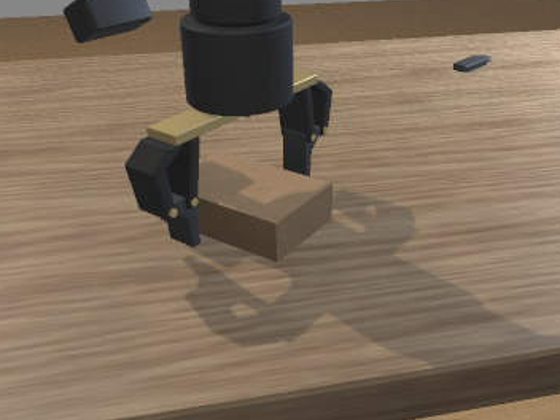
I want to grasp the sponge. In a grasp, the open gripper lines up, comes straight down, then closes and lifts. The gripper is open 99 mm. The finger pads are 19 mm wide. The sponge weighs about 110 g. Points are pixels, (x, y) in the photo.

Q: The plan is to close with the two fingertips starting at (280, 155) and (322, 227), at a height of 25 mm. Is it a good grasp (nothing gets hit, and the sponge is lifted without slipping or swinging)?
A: No
